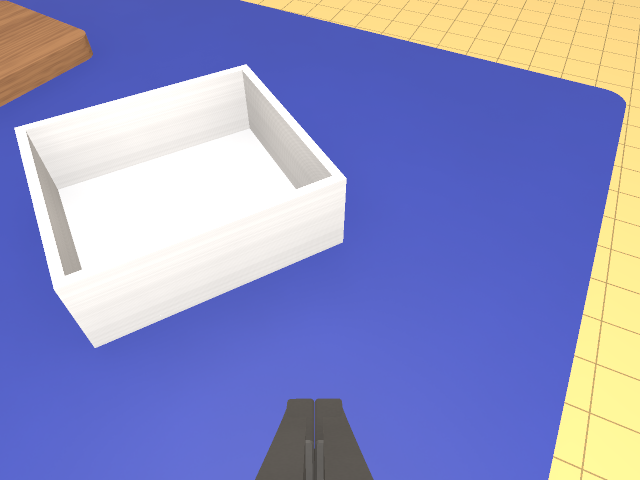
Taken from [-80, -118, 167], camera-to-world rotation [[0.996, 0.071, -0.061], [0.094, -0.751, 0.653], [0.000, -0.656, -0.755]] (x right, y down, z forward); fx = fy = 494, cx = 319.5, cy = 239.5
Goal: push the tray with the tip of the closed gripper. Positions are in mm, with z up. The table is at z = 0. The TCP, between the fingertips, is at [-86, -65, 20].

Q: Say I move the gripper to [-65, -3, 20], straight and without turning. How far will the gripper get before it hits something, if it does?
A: All the way

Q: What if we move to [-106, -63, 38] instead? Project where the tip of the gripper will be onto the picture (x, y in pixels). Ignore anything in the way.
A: [241, 392]

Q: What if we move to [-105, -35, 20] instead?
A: [266, 335]

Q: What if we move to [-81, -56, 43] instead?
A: [337, 365]

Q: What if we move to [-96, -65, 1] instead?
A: [283, 449]
